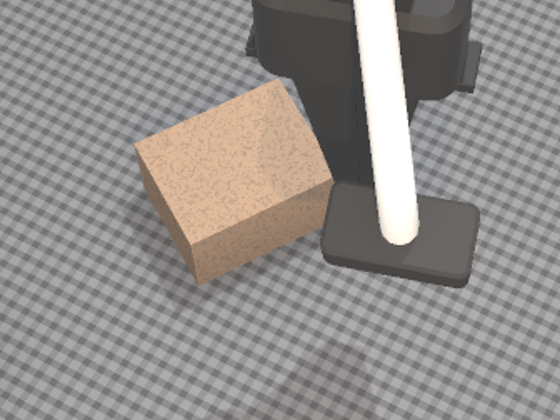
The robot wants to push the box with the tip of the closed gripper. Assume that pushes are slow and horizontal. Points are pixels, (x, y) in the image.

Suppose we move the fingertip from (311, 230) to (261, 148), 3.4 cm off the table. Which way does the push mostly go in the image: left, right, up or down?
up

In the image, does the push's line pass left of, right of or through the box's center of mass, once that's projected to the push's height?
Right of it

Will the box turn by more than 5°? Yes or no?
Yes
